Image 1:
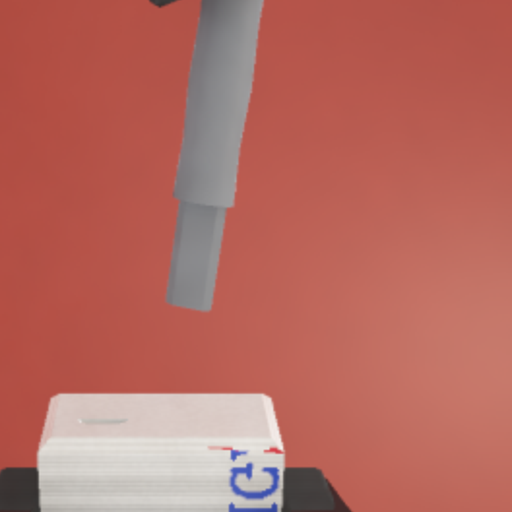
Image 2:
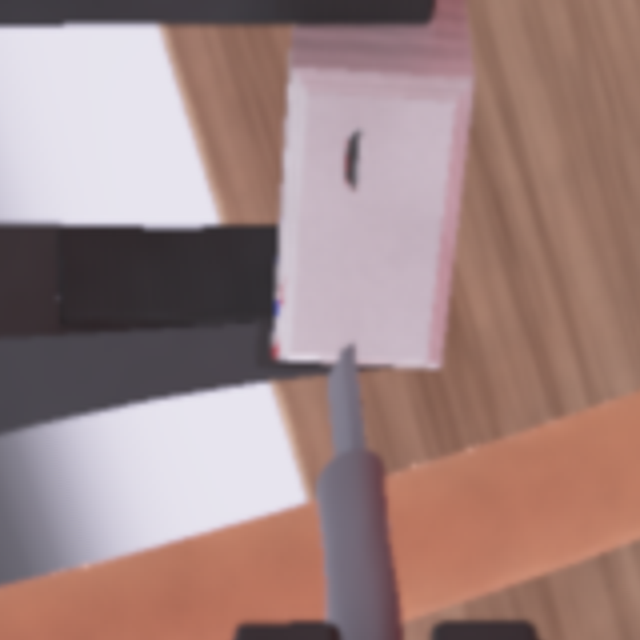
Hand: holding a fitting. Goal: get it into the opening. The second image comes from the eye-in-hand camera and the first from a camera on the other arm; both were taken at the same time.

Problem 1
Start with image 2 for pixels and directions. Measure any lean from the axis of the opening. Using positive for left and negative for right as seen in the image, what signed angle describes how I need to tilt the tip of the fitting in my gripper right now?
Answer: -4°
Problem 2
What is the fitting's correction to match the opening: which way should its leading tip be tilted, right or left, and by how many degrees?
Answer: Right, 4 degrees
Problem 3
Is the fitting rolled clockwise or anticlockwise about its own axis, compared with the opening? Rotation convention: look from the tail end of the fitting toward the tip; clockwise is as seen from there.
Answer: clockwise
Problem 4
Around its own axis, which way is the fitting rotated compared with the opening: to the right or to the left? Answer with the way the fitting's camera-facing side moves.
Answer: right
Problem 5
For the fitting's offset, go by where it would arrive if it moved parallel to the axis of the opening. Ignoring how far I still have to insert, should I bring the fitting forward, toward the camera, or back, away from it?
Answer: I should bring it forward.
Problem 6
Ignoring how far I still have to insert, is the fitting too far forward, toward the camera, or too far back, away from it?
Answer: It's too far back.
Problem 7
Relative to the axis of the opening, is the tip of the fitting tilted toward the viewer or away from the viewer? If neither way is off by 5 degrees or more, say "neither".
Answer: toward
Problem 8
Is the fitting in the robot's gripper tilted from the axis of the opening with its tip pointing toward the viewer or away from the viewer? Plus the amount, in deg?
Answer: toward, 8 degrees
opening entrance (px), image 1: (103, 421)
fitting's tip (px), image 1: (187, 307)
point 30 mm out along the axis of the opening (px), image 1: (97, 194)
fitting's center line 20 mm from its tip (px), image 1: (211, 144)
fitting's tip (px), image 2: (338, 365)
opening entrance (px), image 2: (352, 160)
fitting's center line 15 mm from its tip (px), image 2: (352, 497)
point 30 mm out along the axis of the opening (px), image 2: (353, 359)
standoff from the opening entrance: 15.9 mm
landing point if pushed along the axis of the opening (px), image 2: (339, 262)
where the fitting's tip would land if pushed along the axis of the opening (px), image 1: (186, 422)
